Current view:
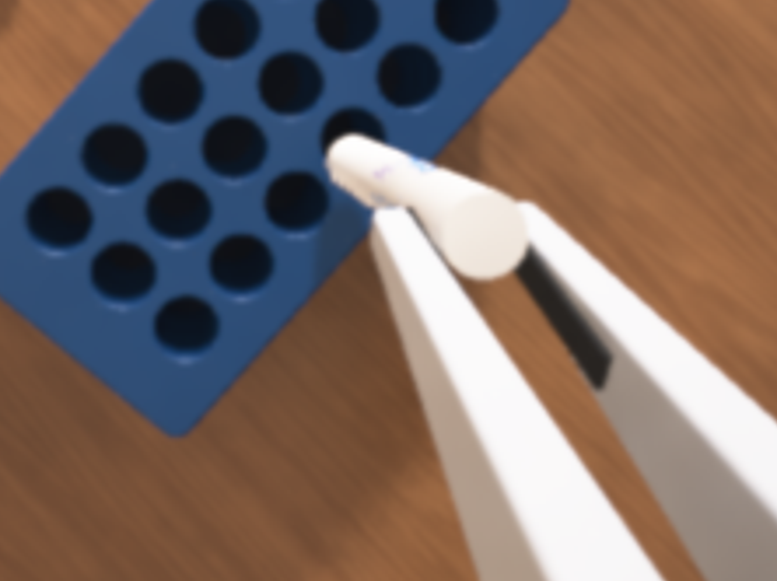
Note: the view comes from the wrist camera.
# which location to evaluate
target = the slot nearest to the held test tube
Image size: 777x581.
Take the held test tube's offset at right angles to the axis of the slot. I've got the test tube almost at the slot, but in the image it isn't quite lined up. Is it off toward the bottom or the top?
bottom
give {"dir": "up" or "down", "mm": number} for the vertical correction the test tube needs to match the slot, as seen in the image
{"dir": "up", "mm": 4.6}
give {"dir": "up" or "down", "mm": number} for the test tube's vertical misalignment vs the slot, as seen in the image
{"dir": "down", "mm": 4.6}
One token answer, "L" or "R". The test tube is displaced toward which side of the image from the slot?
L
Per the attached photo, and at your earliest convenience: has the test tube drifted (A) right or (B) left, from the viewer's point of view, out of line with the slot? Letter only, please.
B
